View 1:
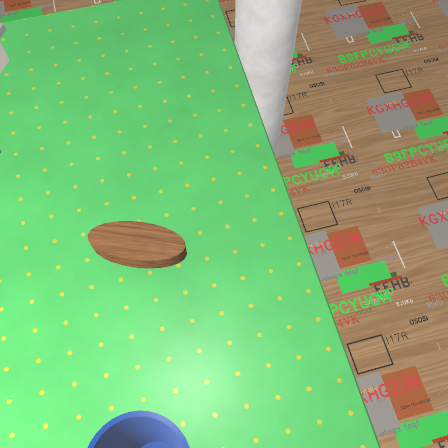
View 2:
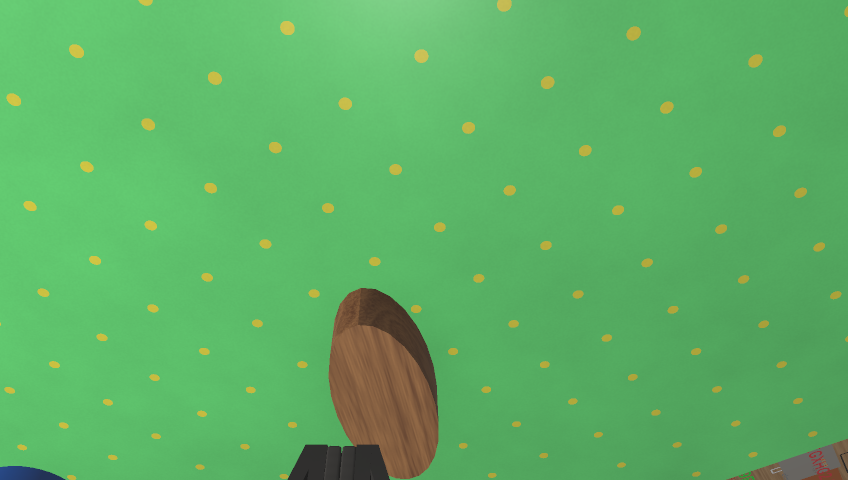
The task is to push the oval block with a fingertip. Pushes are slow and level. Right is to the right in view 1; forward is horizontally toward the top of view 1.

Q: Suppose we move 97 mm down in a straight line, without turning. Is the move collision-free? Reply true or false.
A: true
